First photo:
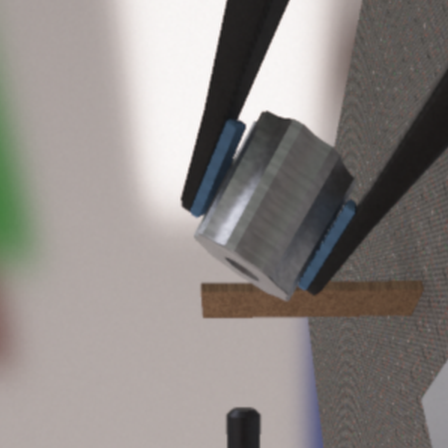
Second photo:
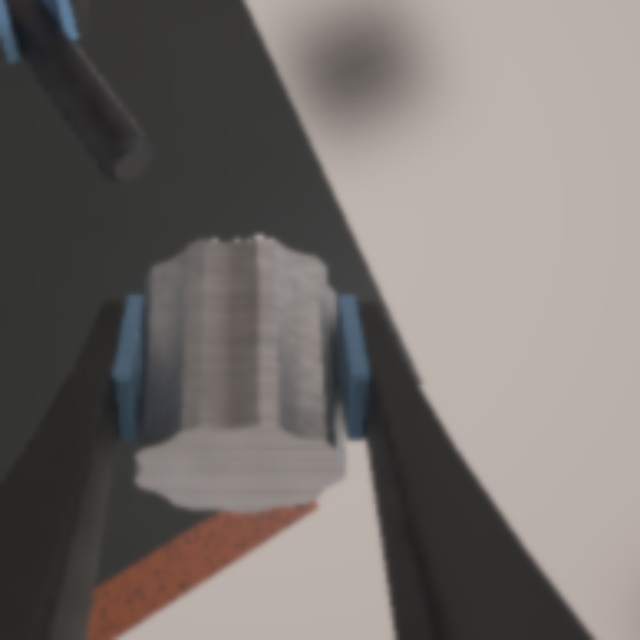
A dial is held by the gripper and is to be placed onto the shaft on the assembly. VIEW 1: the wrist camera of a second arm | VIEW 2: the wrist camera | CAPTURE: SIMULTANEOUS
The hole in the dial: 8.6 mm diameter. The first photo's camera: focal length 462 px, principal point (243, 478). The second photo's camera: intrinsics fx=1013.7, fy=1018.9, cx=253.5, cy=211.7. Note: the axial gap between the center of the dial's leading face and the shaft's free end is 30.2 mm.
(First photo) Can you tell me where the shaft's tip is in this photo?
(243, 408)
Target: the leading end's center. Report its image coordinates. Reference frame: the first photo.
(242, 269)
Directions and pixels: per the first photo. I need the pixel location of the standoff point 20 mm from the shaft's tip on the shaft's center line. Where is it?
(243, 320)
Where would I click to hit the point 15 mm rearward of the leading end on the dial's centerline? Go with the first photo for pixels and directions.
(280, 201)
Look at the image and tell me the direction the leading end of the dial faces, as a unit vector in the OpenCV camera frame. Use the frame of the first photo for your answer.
[-0.52, 0.82, 0.22]
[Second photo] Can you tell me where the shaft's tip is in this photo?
(131, 165)
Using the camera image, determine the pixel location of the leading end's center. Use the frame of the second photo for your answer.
(240, 291)
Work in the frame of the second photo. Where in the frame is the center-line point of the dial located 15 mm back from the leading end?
(239, 399)
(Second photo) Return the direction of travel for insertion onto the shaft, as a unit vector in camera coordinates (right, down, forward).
[-0.53, -0.65, 0.54]
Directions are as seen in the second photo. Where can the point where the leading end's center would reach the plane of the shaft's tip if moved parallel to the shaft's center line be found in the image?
(130, 142)
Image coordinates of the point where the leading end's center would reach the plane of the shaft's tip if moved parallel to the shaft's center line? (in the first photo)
(242, 412)
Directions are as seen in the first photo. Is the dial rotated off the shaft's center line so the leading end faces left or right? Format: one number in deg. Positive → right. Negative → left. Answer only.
-31
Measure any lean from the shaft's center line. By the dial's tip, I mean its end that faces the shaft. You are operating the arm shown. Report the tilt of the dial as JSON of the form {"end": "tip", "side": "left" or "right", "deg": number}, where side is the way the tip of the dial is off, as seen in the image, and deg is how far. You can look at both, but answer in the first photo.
{"end": "tip", "side": "left", "deg": 31}
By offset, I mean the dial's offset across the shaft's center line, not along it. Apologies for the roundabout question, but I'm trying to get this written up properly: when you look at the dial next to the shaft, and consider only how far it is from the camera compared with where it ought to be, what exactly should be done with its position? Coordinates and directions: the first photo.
Move it farther from the camera
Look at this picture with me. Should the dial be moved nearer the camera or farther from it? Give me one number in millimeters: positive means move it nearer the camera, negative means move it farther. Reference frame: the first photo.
-4.7 mm
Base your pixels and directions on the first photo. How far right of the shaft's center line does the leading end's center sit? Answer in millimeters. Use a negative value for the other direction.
-0.3
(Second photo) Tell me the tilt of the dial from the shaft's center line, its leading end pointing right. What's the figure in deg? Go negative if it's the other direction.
+30
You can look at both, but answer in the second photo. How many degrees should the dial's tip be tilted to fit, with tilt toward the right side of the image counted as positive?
-30°
